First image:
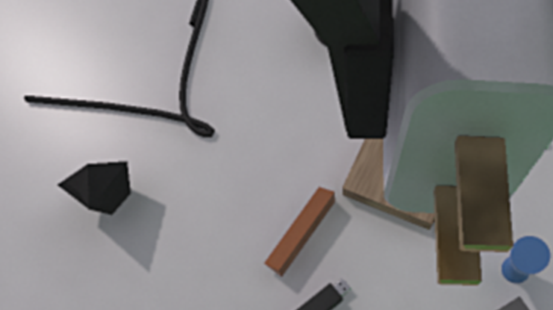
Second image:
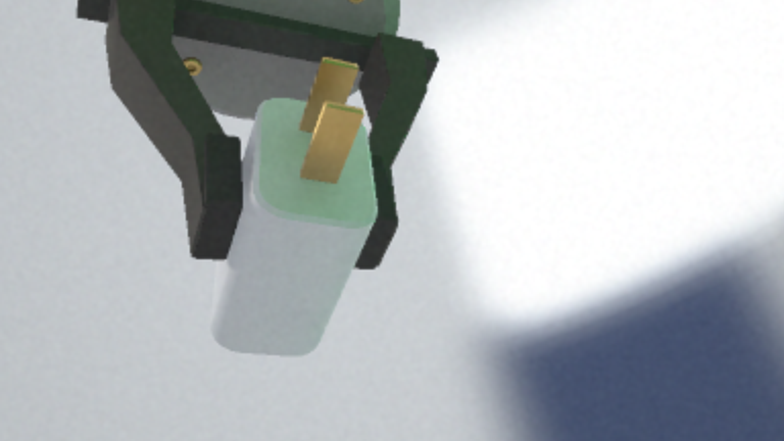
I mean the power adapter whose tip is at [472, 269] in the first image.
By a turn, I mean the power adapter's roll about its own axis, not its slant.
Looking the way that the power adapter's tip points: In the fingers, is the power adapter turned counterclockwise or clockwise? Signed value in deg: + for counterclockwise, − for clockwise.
4.5

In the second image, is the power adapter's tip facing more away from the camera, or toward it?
toward

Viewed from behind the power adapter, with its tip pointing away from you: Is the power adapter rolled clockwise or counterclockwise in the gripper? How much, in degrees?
counterclockwise, 4.5°

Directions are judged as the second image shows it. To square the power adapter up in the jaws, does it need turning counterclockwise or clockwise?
counterclockwise
